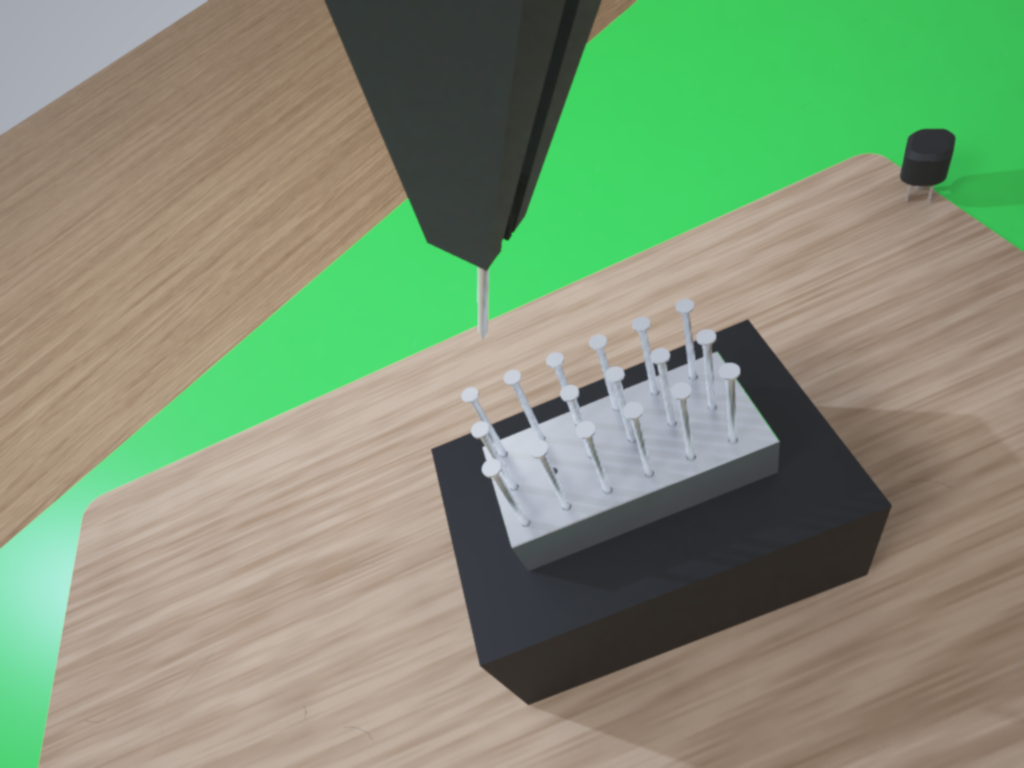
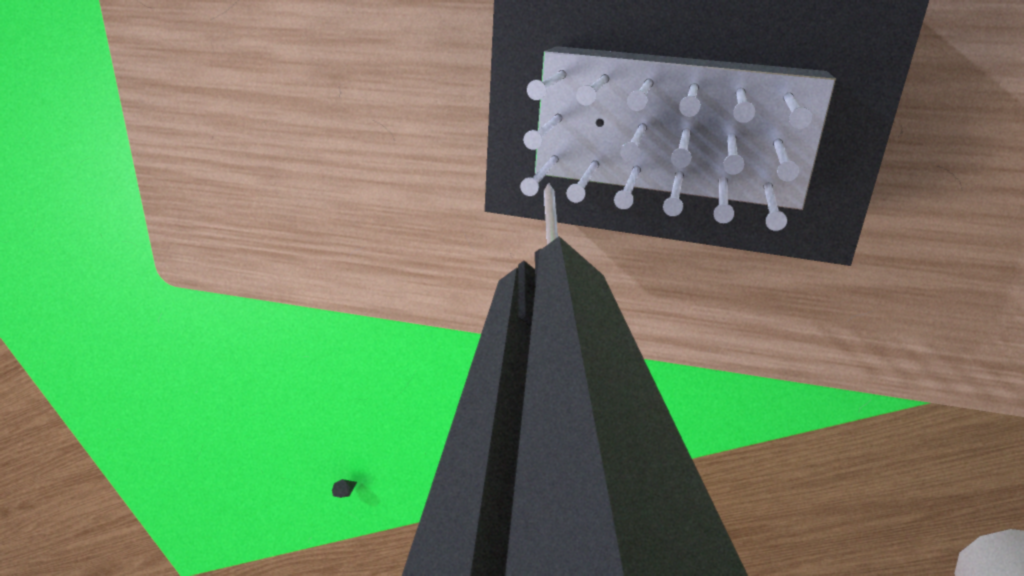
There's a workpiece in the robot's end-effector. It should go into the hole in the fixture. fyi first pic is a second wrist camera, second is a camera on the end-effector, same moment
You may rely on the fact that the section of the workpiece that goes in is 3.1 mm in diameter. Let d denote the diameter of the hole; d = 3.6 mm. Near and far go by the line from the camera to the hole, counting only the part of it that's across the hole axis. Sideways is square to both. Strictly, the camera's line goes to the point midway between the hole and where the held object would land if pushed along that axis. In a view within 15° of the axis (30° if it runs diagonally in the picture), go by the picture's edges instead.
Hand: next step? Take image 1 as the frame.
Swing the workpiece's rear end 14° left and 16° farther from the camera, pivoting on its tip. Shift the workpiece 2 mm right and 2 mm farther from the camera. Then push it straight in.

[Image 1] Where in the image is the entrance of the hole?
(553, 471)

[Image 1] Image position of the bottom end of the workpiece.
(482, 338)

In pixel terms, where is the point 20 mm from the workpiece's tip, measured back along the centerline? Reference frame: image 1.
(483, 299)

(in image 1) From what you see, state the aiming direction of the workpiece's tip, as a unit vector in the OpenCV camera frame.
[-0.04, 0.48, 0.87]

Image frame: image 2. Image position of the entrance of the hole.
(599, 122)

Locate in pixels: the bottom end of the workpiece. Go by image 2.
(548, 184)

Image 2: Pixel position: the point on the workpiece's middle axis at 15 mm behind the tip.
(550, 211)

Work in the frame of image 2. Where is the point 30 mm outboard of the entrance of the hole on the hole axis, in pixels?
(587, 137)

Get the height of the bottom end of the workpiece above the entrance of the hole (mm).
88

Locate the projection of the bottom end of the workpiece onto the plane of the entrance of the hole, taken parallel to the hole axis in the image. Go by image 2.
(595, 127)

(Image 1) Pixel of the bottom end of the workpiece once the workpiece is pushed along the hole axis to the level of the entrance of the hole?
(551, 477)
